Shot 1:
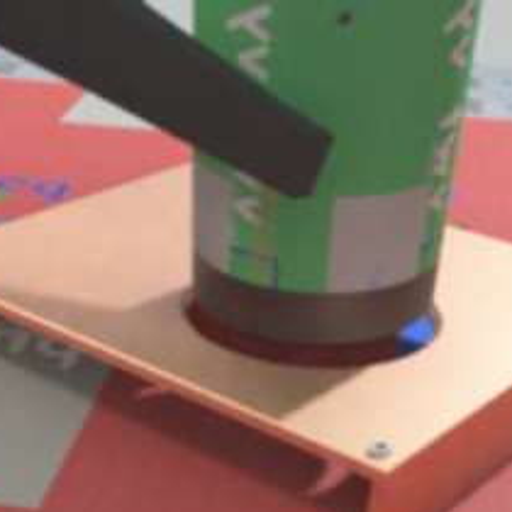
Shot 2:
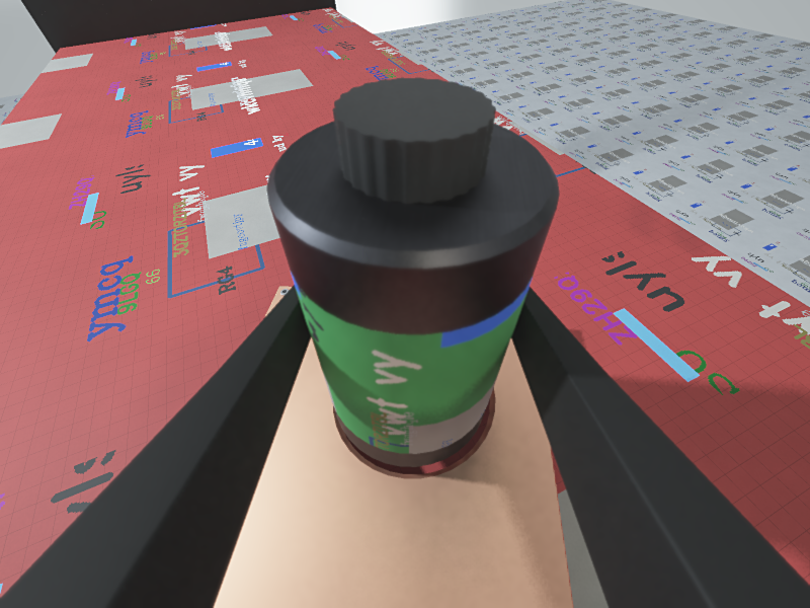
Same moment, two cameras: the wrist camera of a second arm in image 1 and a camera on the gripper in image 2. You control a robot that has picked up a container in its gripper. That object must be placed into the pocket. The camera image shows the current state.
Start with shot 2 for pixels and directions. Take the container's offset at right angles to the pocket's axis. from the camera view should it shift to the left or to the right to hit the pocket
to the right

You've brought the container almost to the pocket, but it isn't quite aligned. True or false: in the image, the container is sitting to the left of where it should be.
True

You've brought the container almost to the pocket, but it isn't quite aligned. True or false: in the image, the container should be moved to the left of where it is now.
False

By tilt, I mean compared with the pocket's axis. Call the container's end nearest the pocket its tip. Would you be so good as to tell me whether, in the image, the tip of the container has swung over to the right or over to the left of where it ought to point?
It has swung 3° over to the left.
